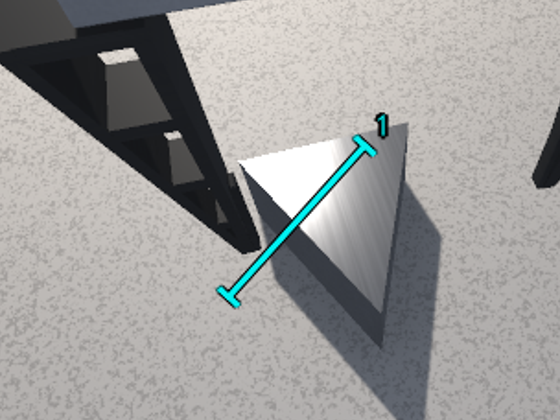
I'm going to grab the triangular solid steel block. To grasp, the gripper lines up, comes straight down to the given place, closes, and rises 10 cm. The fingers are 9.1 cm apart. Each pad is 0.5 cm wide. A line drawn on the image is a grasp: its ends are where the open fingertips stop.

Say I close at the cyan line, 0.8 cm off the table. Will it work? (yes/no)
no
